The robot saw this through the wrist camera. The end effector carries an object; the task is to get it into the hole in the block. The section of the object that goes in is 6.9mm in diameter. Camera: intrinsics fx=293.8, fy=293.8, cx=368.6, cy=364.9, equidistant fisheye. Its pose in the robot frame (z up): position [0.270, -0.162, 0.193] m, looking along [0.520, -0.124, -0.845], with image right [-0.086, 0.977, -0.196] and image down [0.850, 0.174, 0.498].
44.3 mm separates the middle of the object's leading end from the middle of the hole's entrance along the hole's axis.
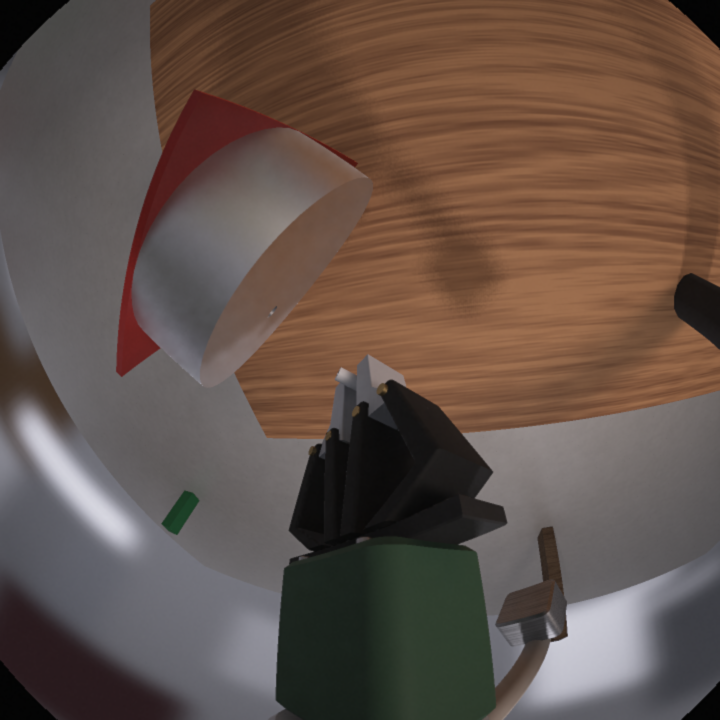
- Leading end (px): (337, 373)
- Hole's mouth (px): (272, 311)
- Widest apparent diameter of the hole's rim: 15 px
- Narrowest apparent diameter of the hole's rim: 3 px
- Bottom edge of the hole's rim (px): (267, 317)
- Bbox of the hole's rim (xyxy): [267, 306, 277, 317]
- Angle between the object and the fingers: 78.6°
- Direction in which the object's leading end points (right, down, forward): [-0.88, -0.46, -0.15]
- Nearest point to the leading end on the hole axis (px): (341, 366)
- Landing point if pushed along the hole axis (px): (265, 316)

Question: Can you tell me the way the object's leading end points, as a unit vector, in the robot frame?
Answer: [-0.39, -0.92, 0.07]

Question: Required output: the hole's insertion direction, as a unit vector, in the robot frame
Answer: [-0.55, -0.83, 0.00]

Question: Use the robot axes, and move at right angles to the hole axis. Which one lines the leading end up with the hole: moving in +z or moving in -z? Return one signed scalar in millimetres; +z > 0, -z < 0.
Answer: -7.4

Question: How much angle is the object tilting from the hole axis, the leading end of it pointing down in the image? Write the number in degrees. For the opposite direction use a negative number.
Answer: 10.8

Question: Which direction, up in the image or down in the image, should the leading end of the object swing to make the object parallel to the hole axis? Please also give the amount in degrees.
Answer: Up, 10.8°

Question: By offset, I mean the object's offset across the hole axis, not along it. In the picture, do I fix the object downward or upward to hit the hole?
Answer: Fix it upward in the picture.

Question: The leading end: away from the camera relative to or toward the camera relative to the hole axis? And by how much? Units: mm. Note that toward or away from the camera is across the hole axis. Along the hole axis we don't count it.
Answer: Can't tell exactly from this view: probably between 14.0 mm toward and 2.0 mm toward. A closer look or another angle would help.
